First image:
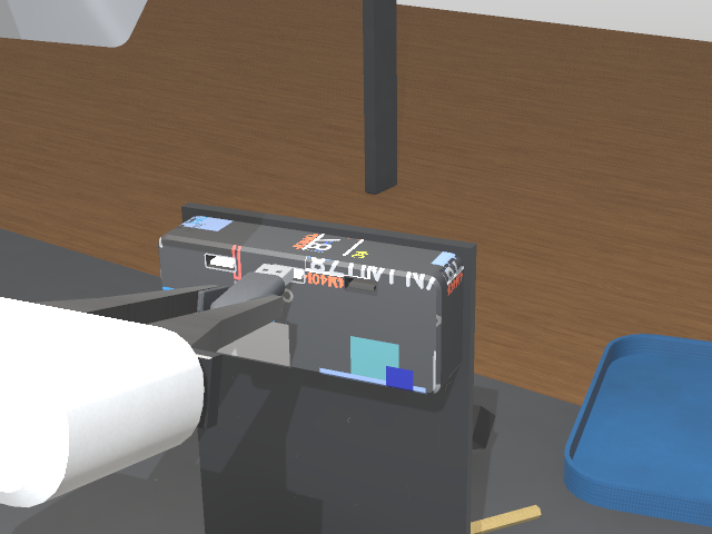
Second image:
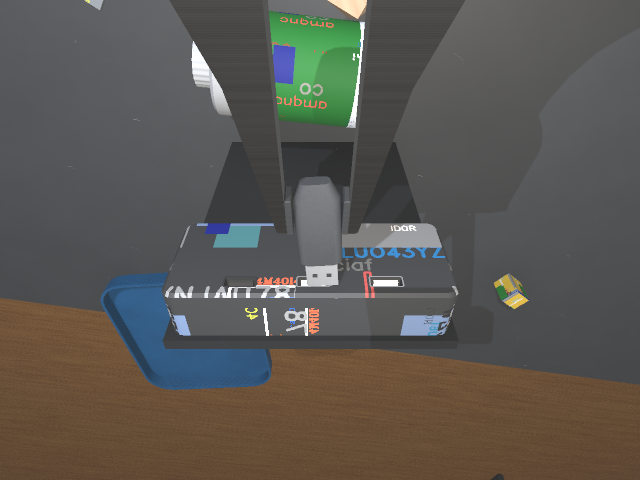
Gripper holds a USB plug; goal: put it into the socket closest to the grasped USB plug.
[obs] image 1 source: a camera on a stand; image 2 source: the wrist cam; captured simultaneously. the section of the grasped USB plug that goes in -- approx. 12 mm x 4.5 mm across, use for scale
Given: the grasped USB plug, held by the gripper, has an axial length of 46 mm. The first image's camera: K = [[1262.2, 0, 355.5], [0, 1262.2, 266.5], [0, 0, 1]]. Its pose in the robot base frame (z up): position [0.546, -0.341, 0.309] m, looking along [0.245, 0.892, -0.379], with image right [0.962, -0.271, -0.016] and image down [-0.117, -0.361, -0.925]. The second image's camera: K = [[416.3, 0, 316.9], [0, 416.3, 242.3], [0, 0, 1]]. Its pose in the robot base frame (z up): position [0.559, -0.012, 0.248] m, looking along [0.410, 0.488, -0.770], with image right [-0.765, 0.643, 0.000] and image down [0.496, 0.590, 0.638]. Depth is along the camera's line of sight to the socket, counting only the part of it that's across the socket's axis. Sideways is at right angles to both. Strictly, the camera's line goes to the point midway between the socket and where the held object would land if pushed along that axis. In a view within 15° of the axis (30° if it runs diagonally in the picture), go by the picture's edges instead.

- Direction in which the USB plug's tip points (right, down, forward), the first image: [0.35, -0.36, 0.86]
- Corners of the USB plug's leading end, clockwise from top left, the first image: (263, 263), (293, 267), (294, 278), (264, 274)
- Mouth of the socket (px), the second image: (313, 281)
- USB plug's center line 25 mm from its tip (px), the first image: (249, 296)
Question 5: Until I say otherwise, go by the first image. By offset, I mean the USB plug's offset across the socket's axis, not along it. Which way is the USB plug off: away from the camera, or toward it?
away
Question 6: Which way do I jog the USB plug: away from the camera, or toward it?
toward
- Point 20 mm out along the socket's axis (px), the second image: (312, 242)
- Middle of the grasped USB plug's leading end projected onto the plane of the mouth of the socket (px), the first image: (279, 270)
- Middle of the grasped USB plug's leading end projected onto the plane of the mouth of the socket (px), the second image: (322, 282)
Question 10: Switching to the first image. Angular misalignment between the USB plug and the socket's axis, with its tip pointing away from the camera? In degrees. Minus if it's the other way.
3
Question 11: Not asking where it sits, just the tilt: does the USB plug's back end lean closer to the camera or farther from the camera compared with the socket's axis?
Closer
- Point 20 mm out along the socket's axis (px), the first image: (262, 294)
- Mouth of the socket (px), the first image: (288, 273)
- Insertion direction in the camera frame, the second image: [0.00, 0.77, 0.64]
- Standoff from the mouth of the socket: 0.0005 m
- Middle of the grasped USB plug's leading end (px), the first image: (278, 270)
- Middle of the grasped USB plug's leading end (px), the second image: (322, 282)
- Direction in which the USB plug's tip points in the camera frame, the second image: [0.07, 0.77, 0.64]
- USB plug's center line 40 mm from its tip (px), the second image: (315, 195)
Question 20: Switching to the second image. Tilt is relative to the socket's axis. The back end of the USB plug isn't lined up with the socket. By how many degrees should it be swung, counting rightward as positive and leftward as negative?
+4°
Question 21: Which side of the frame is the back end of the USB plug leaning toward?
Left
